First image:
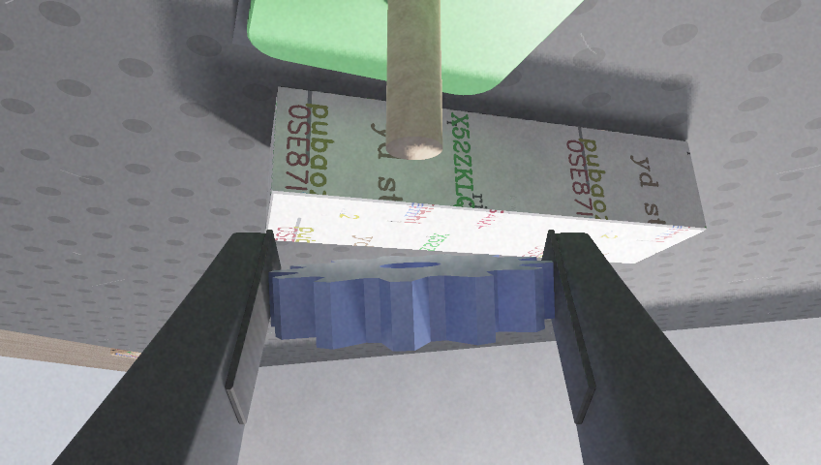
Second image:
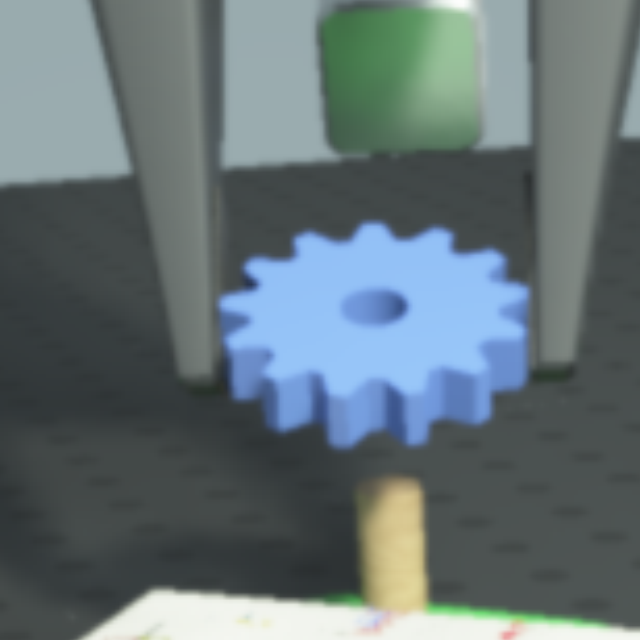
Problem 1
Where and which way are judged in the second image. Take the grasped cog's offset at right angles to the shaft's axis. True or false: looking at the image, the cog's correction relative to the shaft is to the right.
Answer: True
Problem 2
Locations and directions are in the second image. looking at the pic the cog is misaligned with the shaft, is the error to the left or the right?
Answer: to the left
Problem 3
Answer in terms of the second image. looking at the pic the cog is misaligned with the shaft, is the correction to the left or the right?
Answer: to the right
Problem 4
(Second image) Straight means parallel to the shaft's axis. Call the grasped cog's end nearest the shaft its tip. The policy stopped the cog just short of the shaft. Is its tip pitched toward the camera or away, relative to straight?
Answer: Its tip is pitched away from the camera.
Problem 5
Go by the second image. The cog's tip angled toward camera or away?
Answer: away
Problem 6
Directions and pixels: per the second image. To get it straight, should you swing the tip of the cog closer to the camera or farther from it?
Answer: closer
